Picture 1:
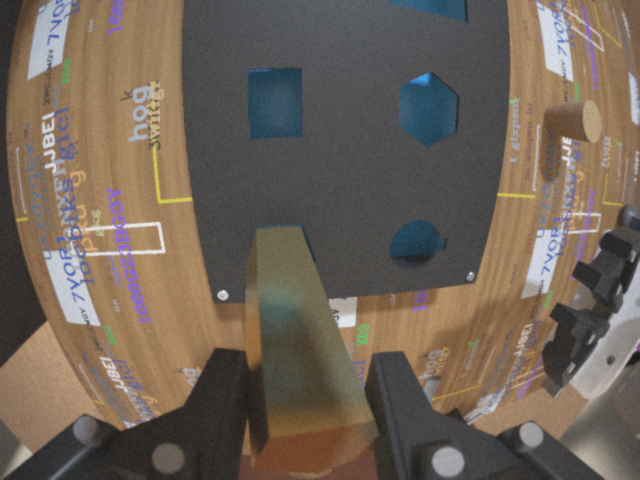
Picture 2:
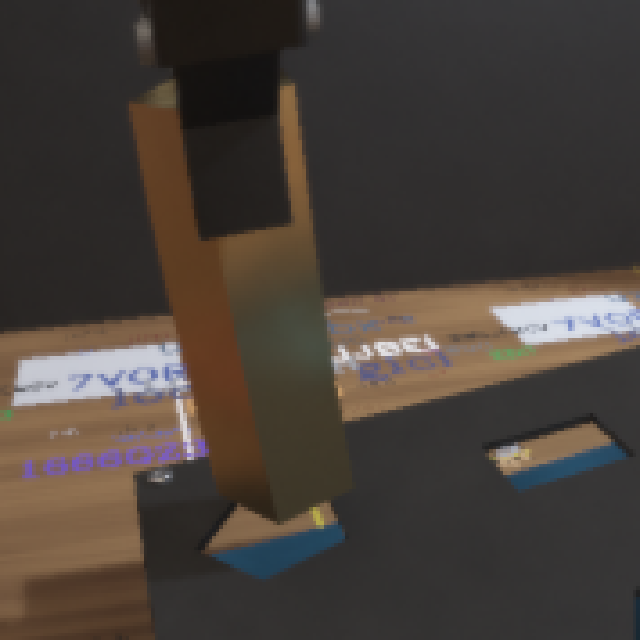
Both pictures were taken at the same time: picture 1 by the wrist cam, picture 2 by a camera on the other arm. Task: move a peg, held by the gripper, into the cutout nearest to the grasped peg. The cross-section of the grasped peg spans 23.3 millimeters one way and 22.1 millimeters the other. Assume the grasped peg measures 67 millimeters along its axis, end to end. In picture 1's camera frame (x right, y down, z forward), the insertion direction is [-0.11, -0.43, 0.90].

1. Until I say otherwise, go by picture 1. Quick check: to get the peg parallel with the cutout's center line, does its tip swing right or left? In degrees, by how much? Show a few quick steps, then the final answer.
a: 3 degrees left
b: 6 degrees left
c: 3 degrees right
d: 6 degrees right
Tip at (279, 254)
50 mm back along its center line: (302, 375)
If it were straight, that would be at (277, 375)
The difference has a component of 25.4 px right
At about 5.1 px/mm, that's 25.4 / 5.1 = 5.0 mm
Its tail end leans asin(5.0 / 50) = 6° that way, so its tip points left
=> d

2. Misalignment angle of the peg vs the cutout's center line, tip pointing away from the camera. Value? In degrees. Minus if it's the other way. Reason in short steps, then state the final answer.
Tip at (279, 254)
50 mm back along its center line: (302, 375)
If it were straight, that would be at (277, 375)
The difference has a component of 0.9 px farther from the camera
At about 2.96 px/mm, that's 0.9 / 2.96 = 0.3 mm
Its tail end leans asin(0.3 / 50) = 0° that way
=> 0

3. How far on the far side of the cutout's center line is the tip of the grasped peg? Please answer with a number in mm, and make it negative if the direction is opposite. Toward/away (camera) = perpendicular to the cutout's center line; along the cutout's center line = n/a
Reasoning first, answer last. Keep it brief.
Picture 1: tip at (279, 254), cutout at (281, 253)
Picture 2: tip at (288, 477), cutout at (273, 528)
Let g be the gap along the axis, d the offset away from picture 1's camera, and s the offset to the right in picture 1
s ≈ -0.7 mm
In picture 1 it looks 0.4 mm out along the axis: 0.47 g + 0.88 d + 0.01 s = 0.4
In picture 2 it looks 8.0 mm out along the axis: 0.82 g + 0.02 d - 0.57 s = 8.0
Solving: g = 9.4 mm, d = -4.5 mm
=> -4.5
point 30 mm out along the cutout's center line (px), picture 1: (280, 302)
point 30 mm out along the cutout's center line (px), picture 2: (238, 375)
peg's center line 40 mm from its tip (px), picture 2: (245, 264)
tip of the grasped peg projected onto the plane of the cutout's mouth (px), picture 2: (298, 521)
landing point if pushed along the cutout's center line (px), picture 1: (279, 242)
